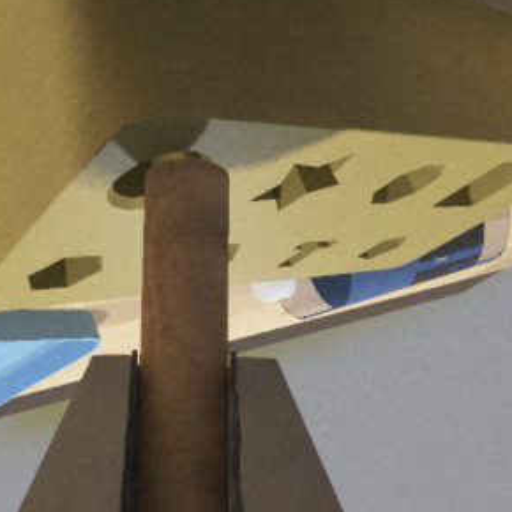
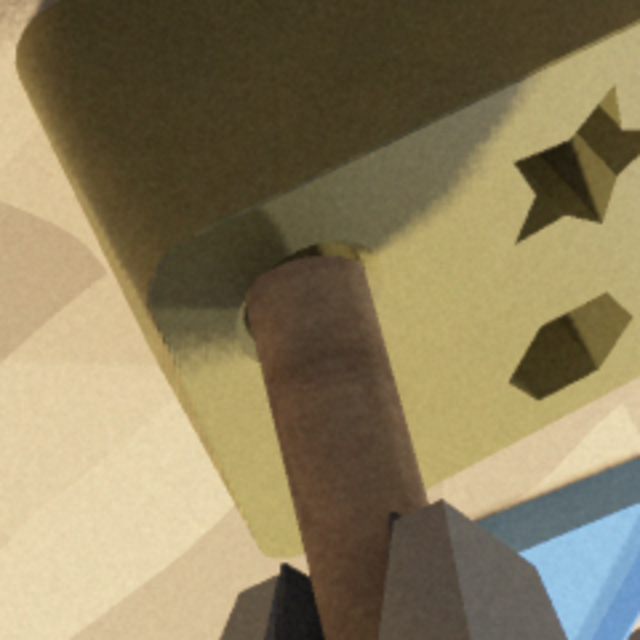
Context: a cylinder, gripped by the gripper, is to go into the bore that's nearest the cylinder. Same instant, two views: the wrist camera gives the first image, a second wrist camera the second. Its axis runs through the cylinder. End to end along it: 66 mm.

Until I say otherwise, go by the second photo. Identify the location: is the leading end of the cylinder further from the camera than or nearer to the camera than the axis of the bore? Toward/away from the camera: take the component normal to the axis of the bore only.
Nearer
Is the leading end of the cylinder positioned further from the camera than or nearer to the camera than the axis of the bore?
Nearer
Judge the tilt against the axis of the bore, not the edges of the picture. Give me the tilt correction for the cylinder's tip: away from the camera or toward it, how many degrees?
Away from the camera, 10°
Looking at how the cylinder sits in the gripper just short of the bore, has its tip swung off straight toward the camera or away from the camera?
Its tip has swung 10° toward the camera.
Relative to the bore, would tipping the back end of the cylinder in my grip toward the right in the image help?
Yes
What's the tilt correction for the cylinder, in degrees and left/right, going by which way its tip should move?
17° left
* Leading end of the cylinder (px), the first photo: (186, 177)
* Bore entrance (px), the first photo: (160, 182)
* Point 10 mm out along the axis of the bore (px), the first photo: (178, 231)
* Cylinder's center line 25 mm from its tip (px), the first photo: (184, 321)
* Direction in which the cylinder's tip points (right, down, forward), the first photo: [0.02, -0.98, 0.20]
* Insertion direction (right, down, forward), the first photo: [-0.33, -0.92, 0.22]
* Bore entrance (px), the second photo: (311, 306)
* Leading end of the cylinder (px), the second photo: (305, 289)
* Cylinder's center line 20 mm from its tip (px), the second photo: (346, 449)
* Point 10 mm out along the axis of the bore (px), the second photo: (348, 362)
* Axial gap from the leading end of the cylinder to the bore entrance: 3.8 mm
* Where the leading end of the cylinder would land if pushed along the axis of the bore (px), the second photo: (291, 268)
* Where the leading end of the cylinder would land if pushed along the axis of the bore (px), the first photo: (179, 157)
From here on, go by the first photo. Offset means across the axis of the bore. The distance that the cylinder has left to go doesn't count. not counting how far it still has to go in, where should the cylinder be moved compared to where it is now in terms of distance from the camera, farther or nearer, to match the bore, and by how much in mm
farther, 6.4 mm
